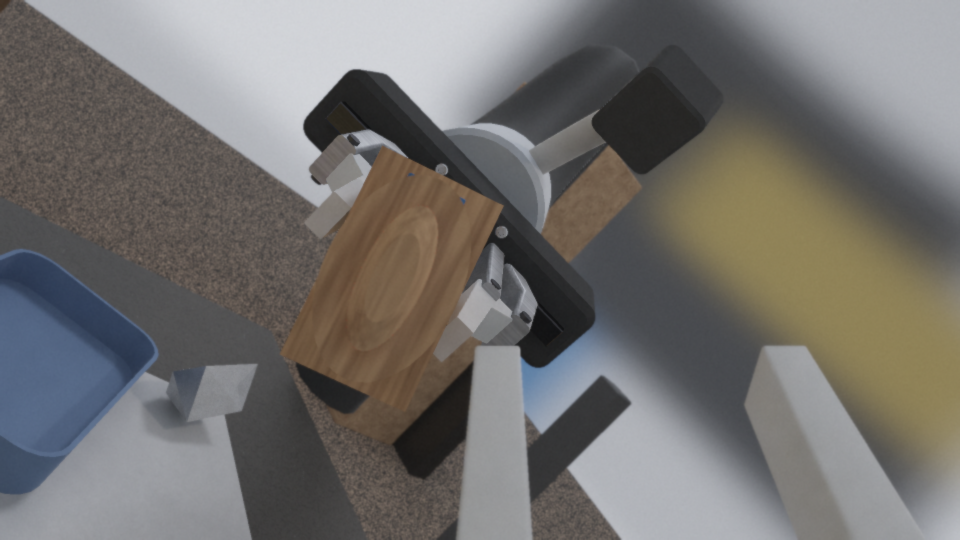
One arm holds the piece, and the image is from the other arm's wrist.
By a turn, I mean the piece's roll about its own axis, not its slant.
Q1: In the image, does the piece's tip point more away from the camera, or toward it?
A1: toward

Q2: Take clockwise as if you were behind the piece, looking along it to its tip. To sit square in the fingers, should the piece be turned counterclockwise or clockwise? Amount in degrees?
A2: counterclockwise, 20 deg
